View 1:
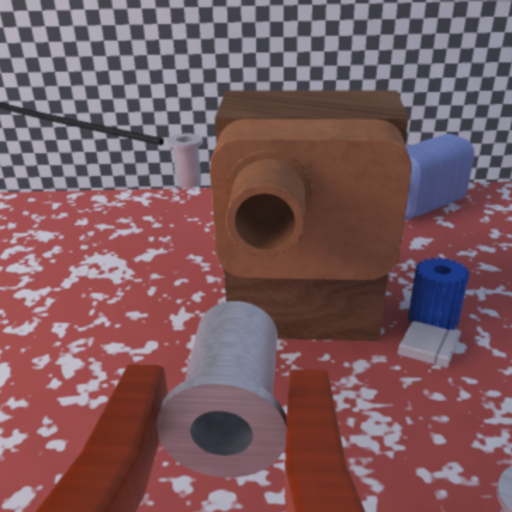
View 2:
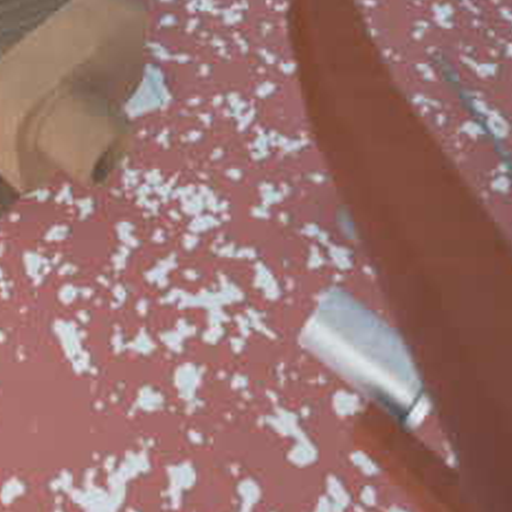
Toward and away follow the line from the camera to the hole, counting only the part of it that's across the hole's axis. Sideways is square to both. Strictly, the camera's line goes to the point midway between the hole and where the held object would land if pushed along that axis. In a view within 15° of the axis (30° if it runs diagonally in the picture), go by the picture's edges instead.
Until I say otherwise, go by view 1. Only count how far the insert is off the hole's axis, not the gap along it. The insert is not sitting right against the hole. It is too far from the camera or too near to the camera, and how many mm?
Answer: Too near to the camera, by 5.9 mm.

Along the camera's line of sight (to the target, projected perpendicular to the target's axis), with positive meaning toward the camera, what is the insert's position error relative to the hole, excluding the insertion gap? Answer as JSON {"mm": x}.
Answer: {"mm": 5.9}

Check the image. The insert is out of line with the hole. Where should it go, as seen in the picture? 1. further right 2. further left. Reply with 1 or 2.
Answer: 1

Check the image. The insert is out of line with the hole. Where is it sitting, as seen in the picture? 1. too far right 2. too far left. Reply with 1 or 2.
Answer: 2

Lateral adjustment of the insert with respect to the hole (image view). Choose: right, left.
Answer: Right
